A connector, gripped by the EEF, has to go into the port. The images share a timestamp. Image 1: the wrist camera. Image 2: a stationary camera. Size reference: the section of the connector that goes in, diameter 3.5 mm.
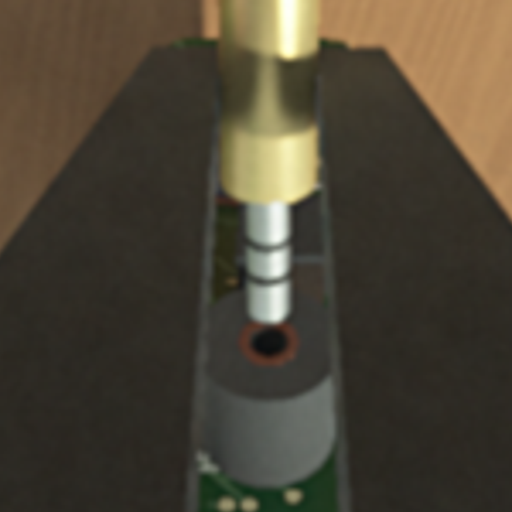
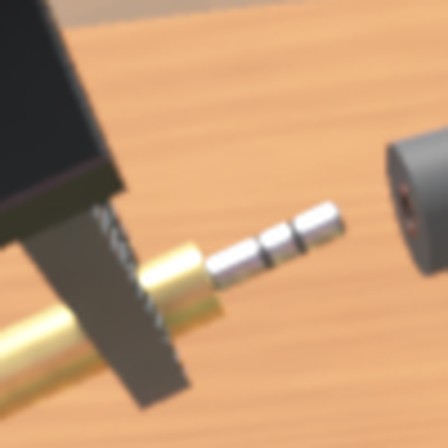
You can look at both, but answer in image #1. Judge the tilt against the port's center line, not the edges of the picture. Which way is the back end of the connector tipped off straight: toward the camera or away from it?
The back end is tipped away from the camera.
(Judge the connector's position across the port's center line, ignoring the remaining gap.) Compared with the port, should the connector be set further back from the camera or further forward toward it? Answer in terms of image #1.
Further back
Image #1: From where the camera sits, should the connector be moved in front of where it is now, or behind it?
behind
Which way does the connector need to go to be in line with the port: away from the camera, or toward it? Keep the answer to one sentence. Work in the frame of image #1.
It needs to go away from the camera.
